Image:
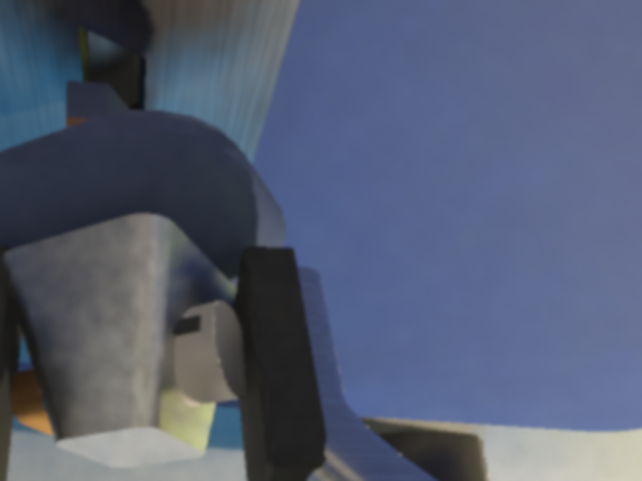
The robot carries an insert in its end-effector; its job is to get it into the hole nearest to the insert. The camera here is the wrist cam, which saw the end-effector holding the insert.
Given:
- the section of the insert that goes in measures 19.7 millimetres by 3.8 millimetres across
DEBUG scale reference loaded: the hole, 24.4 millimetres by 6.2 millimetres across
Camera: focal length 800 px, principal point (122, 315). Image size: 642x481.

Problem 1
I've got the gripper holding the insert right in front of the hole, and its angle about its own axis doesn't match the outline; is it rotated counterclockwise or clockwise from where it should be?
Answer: It's rotated 27° counterclockwise from where it should be.
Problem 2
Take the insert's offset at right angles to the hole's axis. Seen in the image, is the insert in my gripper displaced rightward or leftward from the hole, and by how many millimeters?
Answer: Rightward, 0.7 mm
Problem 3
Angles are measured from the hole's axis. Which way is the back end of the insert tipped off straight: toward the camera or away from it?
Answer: The back end is tipped toward the camera.
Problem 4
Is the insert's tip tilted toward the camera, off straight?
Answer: No.
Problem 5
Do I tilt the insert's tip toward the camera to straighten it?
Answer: Yes.
